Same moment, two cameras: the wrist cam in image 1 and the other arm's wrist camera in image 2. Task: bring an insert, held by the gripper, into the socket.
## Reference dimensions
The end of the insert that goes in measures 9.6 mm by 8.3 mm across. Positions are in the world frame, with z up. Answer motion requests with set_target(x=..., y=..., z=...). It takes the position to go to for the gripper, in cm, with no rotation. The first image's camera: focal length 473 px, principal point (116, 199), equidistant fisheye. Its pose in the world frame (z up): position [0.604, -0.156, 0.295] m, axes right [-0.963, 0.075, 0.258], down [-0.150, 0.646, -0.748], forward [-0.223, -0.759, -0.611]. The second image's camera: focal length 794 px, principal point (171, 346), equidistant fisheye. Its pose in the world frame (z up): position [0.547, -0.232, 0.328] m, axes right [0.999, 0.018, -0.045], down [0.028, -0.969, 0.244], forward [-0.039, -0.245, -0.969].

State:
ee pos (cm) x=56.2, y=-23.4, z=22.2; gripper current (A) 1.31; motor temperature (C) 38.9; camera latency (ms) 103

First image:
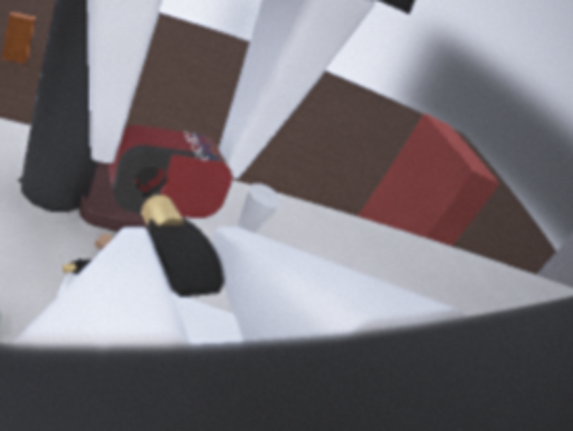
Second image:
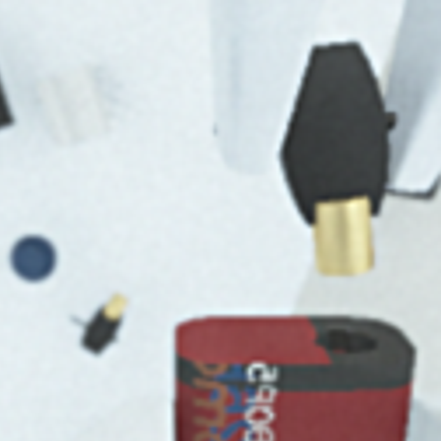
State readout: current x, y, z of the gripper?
x=56.2, y=-23.4, z=22.2
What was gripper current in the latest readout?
1.31 A
